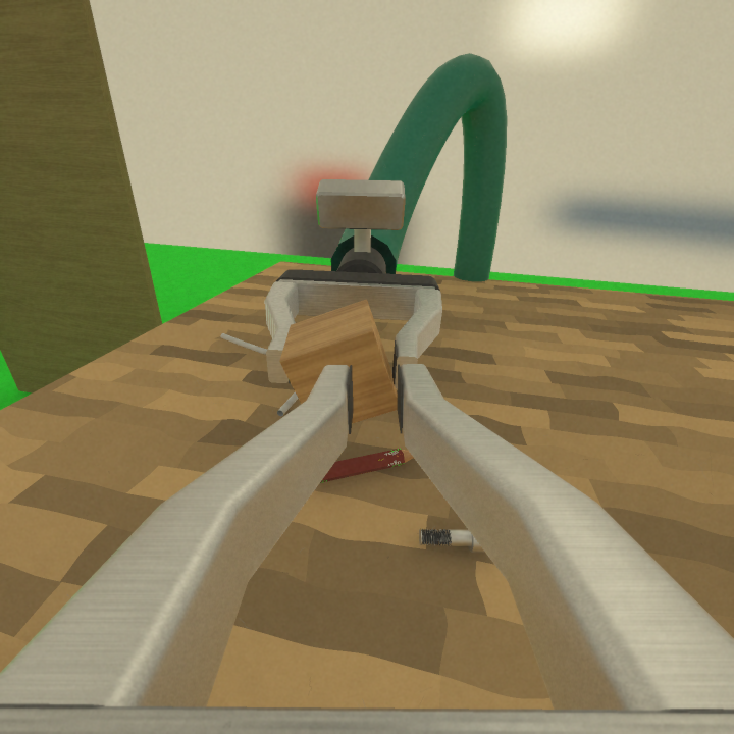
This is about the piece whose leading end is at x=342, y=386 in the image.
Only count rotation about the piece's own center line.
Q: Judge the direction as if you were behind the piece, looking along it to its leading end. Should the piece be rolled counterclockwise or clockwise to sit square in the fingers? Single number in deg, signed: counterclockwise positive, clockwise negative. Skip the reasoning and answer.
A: 21
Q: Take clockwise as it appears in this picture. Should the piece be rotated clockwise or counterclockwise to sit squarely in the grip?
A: Clockwise
